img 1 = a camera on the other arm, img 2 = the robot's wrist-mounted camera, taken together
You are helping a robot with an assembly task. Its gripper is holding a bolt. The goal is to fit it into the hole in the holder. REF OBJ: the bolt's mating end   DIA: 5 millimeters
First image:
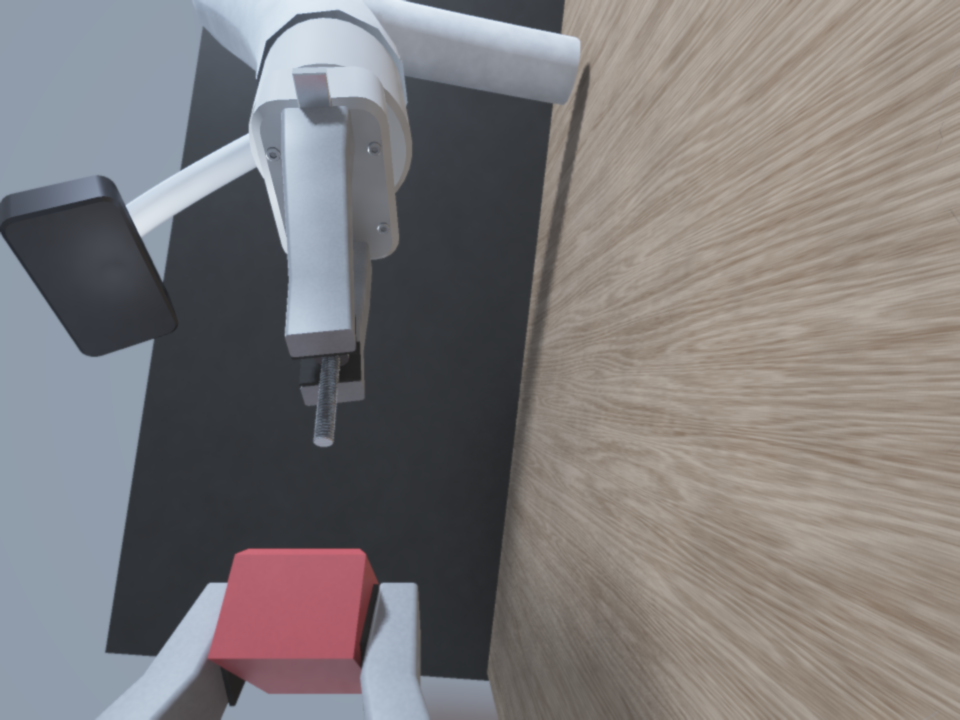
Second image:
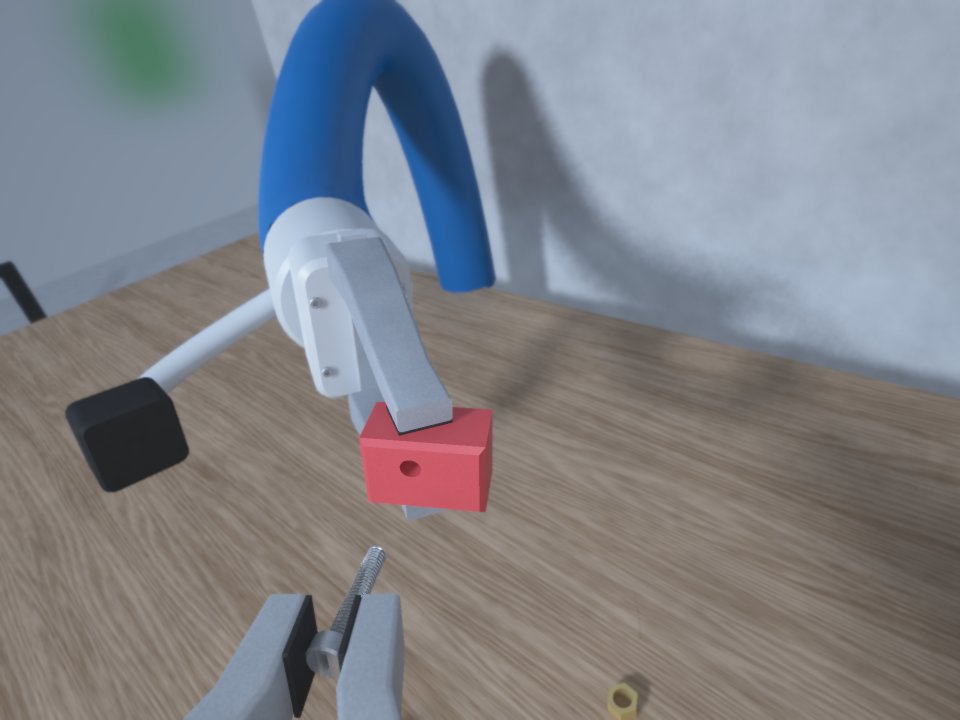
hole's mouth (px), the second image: [410, 468]
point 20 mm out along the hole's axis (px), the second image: [393, 519]
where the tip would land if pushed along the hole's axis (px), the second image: [407, 467]
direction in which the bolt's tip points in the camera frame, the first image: [0.07, 0.82, -0.57]
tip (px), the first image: [323, 442]

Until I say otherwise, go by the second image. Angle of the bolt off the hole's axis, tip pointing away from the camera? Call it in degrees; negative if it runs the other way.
+3

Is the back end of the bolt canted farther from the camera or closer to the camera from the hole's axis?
closer
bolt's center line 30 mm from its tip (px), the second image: [327, 662]
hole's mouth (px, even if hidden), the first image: [300, 571]
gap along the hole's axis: 31.9 mm
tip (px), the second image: [377, 553]
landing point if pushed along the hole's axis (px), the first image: [298, 570]

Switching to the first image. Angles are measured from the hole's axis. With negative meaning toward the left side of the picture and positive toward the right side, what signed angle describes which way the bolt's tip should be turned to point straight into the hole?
-5°

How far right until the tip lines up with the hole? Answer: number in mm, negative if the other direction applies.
+0.5
